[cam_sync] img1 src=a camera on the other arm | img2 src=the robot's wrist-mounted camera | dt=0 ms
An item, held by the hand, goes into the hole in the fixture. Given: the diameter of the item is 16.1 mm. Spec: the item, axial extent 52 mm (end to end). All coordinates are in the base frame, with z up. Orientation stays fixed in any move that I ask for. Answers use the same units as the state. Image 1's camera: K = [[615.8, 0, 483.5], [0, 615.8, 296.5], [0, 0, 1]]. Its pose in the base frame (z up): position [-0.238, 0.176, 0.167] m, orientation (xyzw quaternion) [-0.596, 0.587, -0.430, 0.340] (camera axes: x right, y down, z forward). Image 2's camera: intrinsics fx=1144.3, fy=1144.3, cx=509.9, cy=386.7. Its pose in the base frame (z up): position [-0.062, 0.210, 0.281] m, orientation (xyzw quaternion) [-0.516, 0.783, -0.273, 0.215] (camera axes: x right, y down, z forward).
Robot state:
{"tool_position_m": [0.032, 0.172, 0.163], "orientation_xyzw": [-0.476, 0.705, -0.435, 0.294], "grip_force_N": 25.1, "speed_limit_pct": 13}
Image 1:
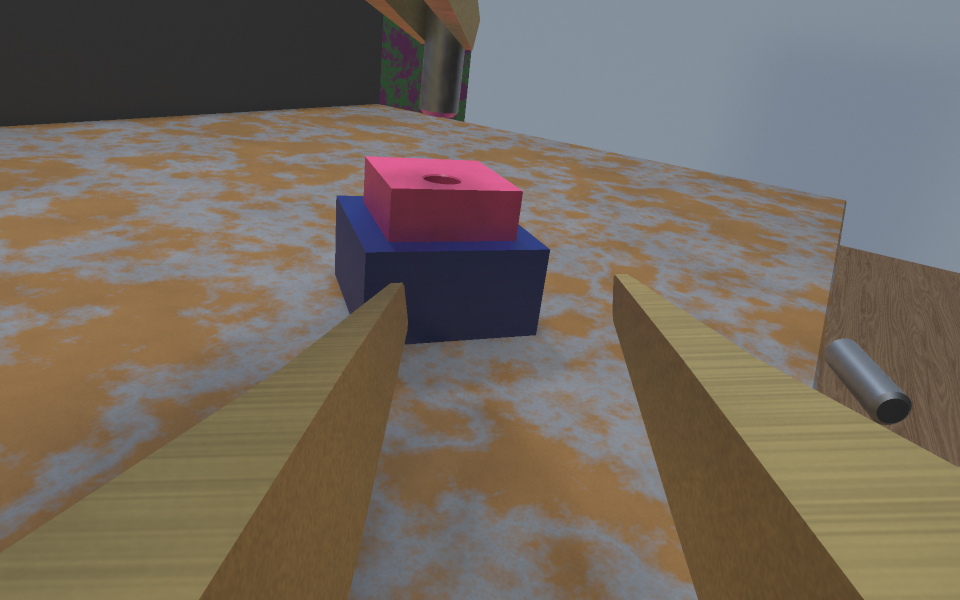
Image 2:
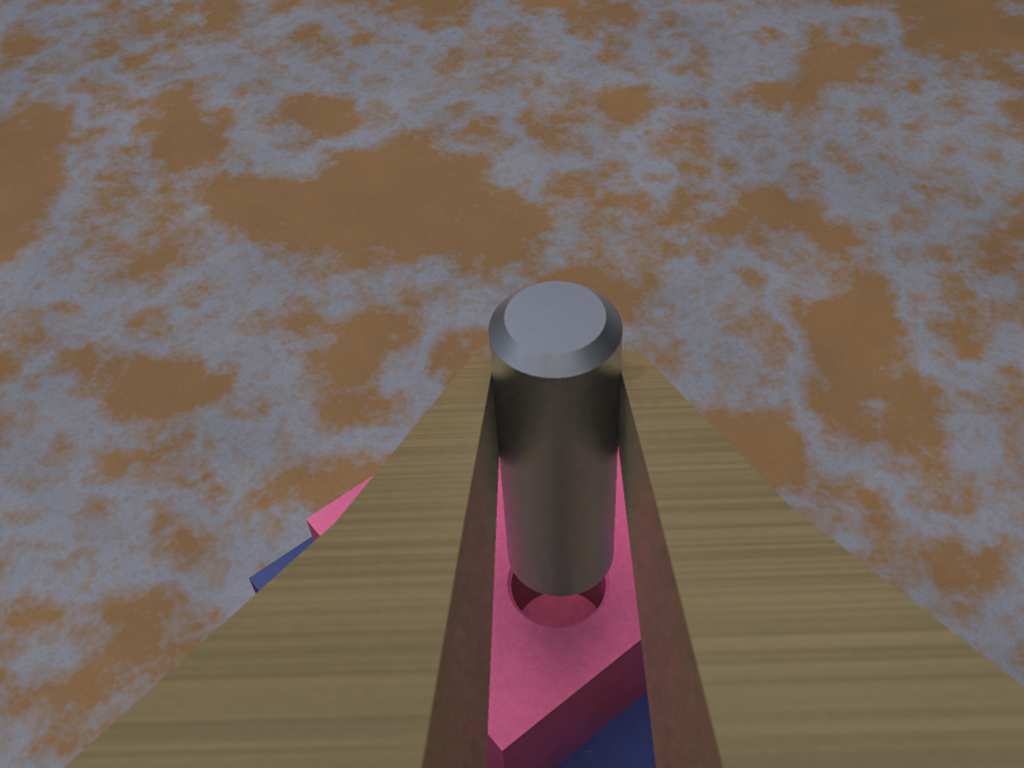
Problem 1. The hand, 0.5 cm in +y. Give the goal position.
[0.032, 0.177, 0.163]
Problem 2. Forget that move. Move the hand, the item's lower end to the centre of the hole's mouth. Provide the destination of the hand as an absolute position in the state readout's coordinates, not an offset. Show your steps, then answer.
Now at [0.032, 0.172, 0.163]
Move by [0.012, -0.004, -0.029]
x: 0.032 + 0.012 = 0.044
y: 0.172 - 0.004 = 0.168
z: 0.163 - 0.029 = 0.134
=> [0.044, 0.168, 0.134]
